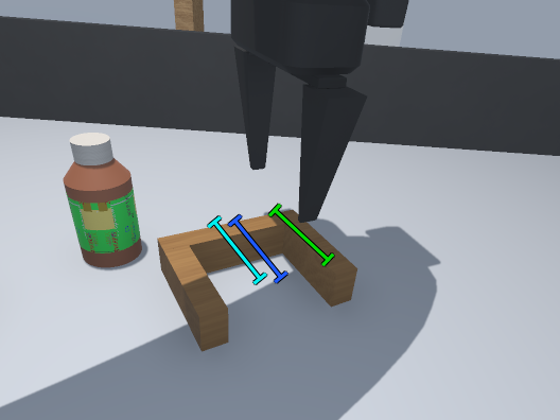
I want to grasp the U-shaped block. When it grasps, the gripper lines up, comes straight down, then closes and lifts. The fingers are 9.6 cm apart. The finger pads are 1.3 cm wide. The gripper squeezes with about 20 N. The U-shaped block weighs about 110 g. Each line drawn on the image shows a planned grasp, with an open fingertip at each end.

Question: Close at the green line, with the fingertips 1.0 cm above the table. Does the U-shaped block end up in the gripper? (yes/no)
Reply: no
